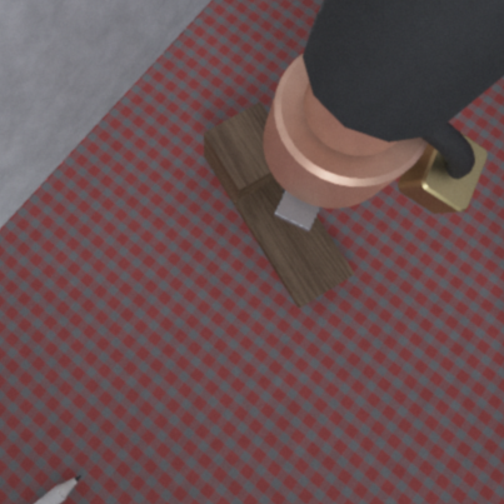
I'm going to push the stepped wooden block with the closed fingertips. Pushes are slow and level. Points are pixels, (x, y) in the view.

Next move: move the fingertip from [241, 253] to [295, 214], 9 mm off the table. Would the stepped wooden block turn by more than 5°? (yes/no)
yes
